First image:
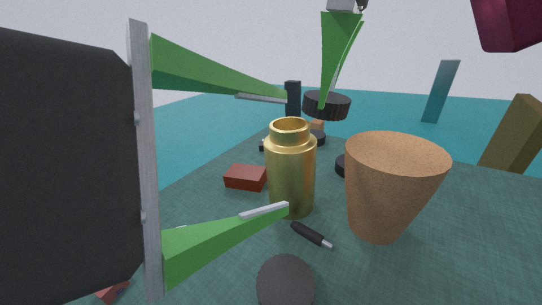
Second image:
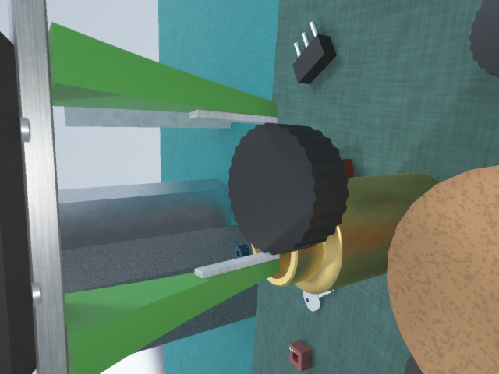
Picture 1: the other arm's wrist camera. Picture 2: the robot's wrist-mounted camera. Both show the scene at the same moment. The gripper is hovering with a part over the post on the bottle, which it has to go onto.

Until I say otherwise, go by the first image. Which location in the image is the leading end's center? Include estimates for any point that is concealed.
[323, 112]
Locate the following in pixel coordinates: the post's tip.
[289, 123]
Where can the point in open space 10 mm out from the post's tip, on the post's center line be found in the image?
[289, 114]
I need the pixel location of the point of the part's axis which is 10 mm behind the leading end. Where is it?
[325, 102]
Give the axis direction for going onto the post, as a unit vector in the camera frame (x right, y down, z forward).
[0.07, 0.86, 0.50]
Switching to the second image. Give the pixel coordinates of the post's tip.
[270, 243]
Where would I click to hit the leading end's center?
[297, 186]
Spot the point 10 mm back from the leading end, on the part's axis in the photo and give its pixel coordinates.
[278, 188]
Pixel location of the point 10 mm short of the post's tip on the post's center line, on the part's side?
[252, 246]
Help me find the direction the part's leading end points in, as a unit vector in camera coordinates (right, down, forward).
[0.79, -0.06, 0.61]
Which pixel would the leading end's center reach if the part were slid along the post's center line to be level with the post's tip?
[305, 185]
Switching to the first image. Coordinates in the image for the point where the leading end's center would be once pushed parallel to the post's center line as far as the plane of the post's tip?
[323, 115]
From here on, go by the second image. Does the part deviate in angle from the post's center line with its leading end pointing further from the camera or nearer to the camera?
Further
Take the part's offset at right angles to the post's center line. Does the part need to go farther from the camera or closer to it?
Farther from the camera, by 33.9 mm.
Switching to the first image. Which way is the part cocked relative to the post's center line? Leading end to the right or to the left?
Left
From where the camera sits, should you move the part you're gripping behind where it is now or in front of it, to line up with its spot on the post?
In front
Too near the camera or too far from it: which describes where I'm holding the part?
Too far from it.
